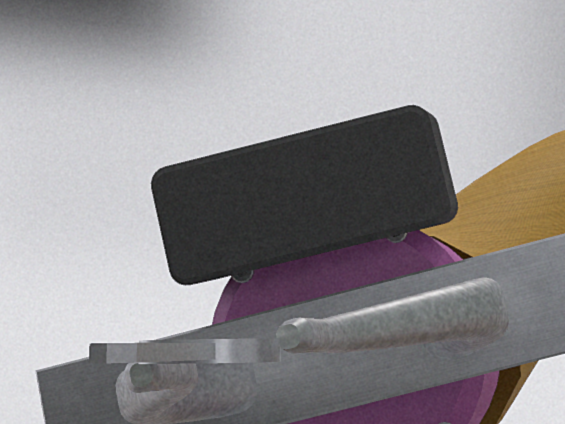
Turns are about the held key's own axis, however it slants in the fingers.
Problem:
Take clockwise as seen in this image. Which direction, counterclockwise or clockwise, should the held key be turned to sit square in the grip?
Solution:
Counterclockwise
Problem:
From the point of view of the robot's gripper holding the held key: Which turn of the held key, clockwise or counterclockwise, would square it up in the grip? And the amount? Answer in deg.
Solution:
Clockwise, 13°
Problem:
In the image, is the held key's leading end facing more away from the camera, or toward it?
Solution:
Toward
